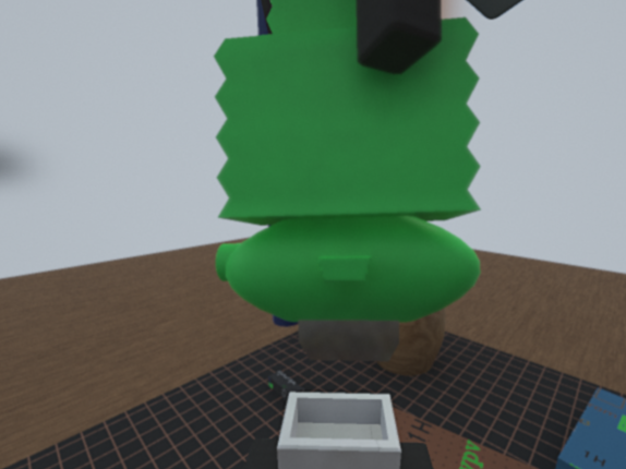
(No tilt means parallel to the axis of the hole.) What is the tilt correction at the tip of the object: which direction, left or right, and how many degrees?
Left, 2°

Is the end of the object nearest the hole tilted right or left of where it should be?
right

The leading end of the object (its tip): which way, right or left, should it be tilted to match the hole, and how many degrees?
Left, 2°

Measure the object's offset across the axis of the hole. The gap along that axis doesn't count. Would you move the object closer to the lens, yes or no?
No

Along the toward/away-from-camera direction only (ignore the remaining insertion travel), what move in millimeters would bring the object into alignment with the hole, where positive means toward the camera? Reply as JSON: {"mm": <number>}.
{"mm": -1}

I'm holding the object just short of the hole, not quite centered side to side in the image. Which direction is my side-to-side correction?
Leftward.

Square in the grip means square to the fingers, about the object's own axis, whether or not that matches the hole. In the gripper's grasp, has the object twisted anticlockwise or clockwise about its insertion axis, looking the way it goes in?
Clockwise

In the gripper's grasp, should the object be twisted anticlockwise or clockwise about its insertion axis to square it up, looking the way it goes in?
Anticlockwise

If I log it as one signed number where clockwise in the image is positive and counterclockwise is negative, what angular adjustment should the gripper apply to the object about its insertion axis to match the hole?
-4°

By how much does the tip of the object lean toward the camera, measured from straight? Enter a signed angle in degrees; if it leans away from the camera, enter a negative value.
16°

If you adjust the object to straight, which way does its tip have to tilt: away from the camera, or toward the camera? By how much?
Away from the camera, 16 degrees

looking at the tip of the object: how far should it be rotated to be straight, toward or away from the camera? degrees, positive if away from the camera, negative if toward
+16°
